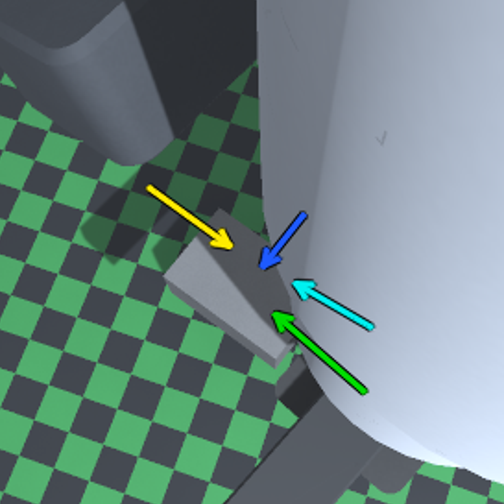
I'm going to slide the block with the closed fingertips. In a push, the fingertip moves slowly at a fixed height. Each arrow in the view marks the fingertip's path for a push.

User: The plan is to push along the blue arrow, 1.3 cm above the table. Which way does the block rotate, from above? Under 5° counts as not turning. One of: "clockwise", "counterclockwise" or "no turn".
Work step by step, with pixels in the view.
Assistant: The push goes from (303, 215) to (263, 265).
In the view, it goes mostly down.
The center of mass is at (247, 289).
The push's line passes through the center of mass.
Pushing down, through the center of mass, slides it with almost no turn.
Answer: no turn
